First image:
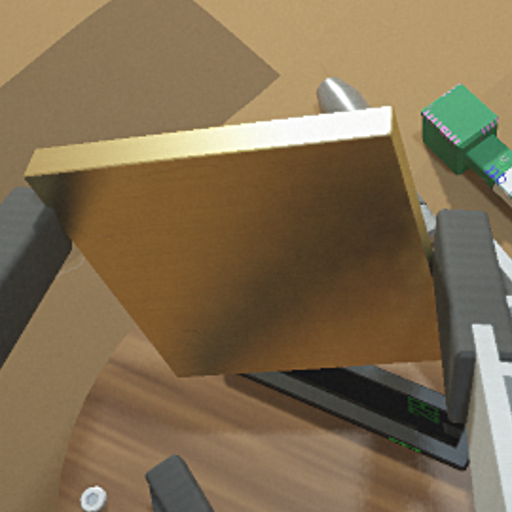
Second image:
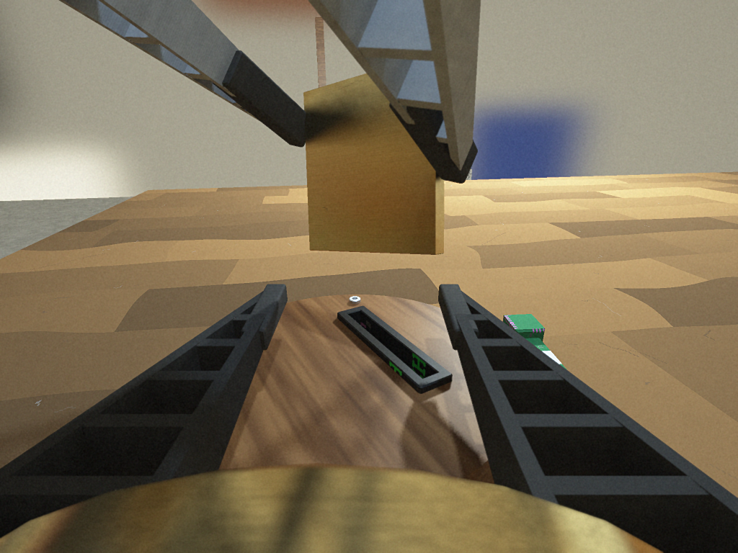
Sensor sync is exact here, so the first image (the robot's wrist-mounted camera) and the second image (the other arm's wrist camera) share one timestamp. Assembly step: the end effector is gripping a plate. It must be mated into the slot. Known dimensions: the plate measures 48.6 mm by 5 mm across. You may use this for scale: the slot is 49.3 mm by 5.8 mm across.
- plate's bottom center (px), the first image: [314, 356]
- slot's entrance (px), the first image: [350, 386]
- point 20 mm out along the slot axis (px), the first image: [340, 352]
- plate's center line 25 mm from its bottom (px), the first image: [268, 268]
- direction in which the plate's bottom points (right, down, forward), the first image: [0.20, 0.63, 0.75]
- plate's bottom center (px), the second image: [370, 251]
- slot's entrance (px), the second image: [386, 338]
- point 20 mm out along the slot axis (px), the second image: [387, 286]
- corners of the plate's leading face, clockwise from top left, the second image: [309, 250], [319, 249], [443, 253], [435, 254]
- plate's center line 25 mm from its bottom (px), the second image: [368, 169]
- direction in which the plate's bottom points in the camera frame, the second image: [0.02, 0.99, 0.14]
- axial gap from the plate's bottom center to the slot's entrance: 33.2 mm
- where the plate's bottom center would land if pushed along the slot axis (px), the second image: [371, 343]
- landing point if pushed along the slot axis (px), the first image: [335, 413]
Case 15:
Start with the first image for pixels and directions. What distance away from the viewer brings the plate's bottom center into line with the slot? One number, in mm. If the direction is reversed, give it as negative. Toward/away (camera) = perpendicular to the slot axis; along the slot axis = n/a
4.3
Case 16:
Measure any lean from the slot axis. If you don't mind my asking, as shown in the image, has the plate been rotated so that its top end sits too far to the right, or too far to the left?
Its top end sits 4° too far to the left.
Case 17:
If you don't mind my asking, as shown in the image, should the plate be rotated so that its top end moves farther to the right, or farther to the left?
Its top end should move 4° farther to the right.
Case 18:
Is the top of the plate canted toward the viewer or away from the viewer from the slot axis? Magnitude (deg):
14 deg away
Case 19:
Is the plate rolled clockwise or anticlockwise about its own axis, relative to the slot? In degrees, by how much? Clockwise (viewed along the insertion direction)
23 deg anticlockwise
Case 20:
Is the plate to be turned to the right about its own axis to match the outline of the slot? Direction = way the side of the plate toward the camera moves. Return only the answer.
no
